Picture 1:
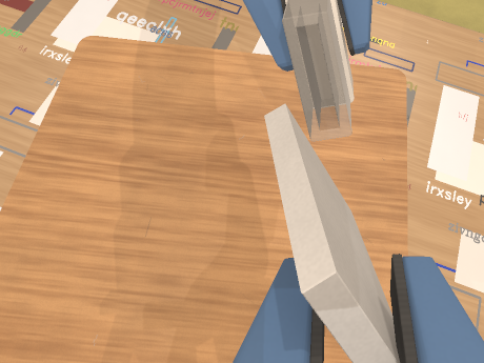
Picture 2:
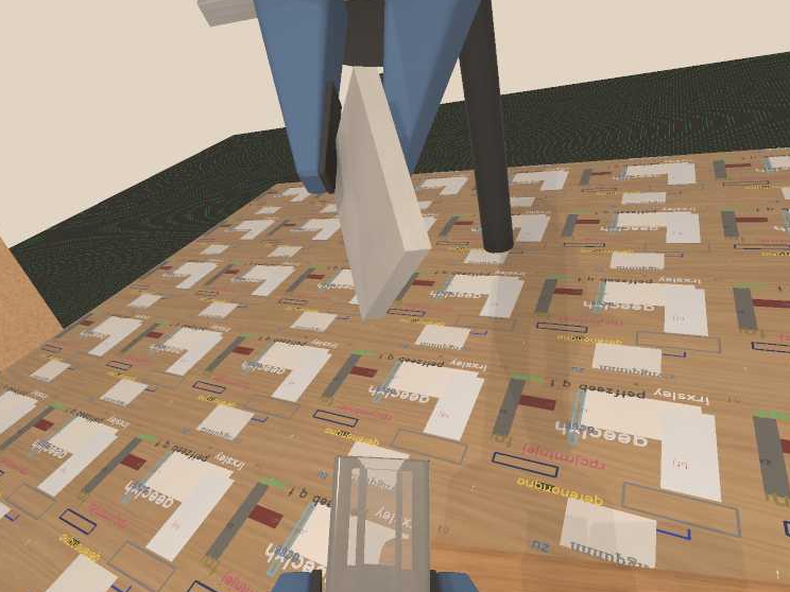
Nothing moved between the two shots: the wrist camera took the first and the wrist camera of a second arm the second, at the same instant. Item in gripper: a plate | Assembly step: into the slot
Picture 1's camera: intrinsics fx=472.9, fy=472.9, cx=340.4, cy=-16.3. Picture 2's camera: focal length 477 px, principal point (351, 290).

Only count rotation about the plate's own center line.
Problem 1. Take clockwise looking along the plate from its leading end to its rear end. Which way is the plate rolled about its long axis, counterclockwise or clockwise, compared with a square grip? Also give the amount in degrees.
26° clockwise
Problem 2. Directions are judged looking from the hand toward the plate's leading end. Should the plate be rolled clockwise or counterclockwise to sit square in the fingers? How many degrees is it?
26° clockwise
